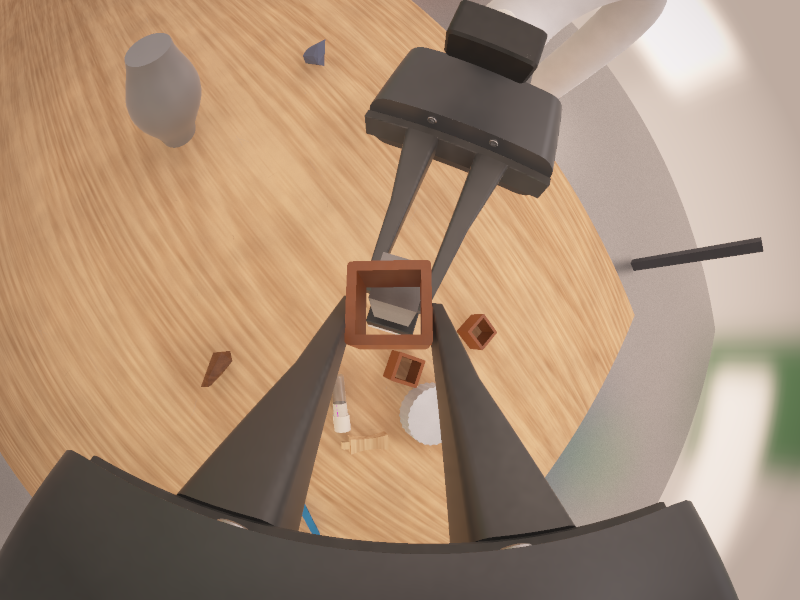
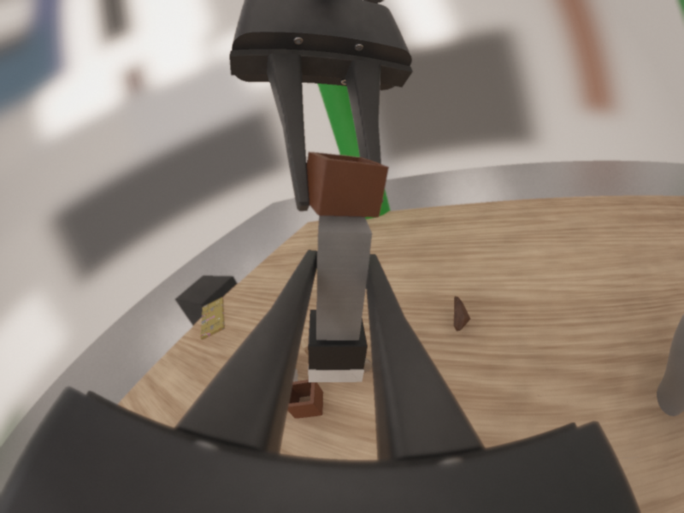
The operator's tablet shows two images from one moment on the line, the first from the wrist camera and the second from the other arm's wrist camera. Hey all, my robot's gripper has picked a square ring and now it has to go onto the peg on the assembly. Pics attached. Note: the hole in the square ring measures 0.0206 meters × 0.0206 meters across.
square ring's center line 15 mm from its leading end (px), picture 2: (344, 173)
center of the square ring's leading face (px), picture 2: (338, 206)

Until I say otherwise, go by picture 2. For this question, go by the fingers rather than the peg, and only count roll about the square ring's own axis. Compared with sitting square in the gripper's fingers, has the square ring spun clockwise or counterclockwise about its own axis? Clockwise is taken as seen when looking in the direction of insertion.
counterclockwise
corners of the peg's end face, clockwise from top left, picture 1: (383, 251), (430, 265), (416, 312), (368, 297)
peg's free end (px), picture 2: (343, 223)
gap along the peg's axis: 3.0 mm
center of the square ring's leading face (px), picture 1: (393, 313)
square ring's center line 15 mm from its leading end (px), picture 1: (390, 305)
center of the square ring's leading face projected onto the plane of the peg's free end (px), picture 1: (393, 314)
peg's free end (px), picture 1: (399, 281)
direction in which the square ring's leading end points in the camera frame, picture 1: [0.05, 0.22, 0.98]
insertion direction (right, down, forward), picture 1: [-0.04, 0.19, 0.98]

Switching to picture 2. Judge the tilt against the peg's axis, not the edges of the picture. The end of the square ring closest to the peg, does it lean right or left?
It leans left.

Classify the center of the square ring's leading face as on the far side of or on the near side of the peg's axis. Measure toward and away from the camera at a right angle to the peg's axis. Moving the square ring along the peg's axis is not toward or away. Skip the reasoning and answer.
far side

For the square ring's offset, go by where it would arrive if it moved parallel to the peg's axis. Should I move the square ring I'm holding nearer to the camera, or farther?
I should move it nearer.
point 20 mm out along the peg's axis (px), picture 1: (401, 266)

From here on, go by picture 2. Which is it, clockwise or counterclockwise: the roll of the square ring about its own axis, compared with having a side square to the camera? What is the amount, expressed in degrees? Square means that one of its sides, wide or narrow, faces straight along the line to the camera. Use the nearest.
counterclockwise, 22°

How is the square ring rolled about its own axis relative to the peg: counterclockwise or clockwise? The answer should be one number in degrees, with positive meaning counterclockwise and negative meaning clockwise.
17
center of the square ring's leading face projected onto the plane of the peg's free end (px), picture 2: (338, 213)
